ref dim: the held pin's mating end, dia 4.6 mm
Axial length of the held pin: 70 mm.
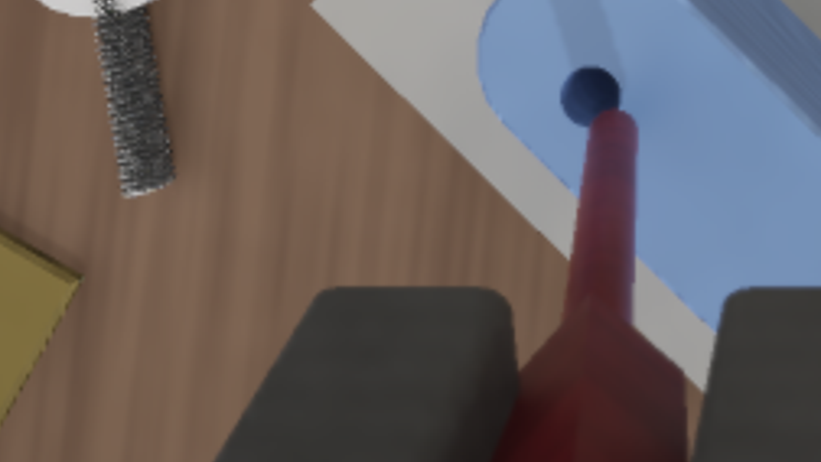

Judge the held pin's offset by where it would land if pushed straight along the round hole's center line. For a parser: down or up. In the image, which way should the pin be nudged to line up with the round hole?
up
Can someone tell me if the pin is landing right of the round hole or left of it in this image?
It's landing right of it.
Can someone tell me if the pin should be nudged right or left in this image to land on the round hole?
It should be nudged left.
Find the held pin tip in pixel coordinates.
(613, 134)
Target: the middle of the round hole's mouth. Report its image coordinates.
(590, 96)
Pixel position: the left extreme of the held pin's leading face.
(587, 135)
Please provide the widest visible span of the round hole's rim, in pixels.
62
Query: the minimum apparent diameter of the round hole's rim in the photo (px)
60
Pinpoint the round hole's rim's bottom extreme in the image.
(590, 127)
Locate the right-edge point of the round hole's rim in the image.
(621, 97)
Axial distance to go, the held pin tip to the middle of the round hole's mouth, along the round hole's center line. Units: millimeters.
3.5 mm
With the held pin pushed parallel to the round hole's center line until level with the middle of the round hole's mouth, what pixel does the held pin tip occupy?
(622, 122)
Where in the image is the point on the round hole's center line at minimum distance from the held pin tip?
(580, 108)
